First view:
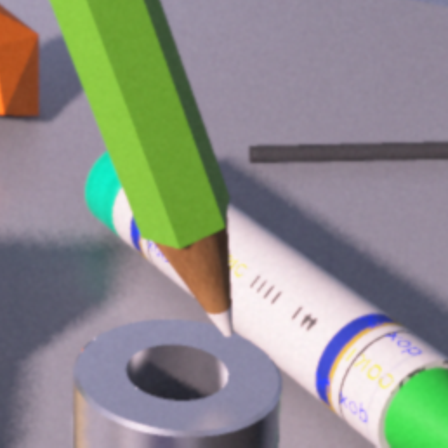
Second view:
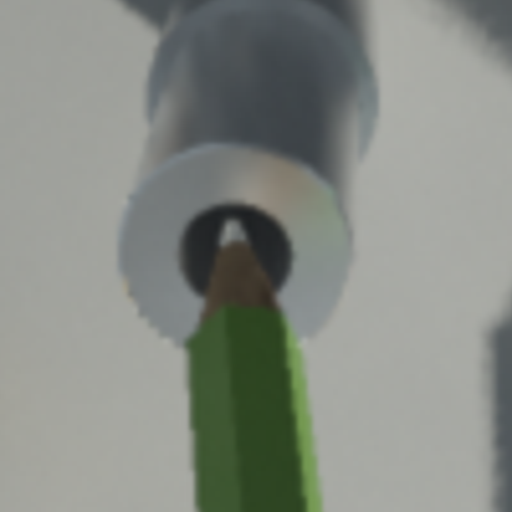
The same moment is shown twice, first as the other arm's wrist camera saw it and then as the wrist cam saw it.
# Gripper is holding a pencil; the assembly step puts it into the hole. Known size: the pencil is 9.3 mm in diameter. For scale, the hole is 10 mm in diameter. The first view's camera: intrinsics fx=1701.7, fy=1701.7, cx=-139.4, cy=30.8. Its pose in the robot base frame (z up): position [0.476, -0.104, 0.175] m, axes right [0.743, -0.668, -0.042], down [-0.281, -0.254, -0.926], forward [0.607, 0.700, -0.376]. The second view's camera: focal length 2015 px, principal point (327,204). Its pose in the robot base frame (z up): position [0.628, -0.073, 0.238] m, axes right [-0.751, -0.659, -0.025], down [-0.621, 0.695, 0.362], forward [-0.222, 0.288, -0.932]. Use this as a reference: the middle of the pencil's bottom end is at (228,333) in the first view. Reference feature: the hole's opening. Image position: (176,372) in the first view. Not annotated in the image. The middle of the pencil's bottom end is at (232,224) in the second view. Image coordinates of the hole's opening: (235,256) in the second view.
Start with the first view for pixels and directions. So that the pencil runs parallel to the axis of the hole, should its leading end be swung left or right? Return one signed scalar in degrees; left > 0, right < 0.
18
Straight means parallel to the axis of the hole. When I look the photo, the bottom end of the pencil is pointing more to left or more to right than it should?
right
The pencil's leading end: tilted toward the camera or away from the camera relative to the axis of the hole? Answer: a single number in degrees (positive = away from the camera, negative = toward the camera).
9
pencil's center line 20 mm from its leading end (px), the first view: (168,171)
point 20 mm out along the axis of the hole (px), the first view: (182,192)
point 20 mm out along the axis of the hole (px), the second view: (217,357)
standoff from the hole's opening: 4.8 mm
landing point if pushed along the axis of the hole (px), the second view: (236,203)
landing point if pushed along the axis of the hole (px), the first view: (226,374)
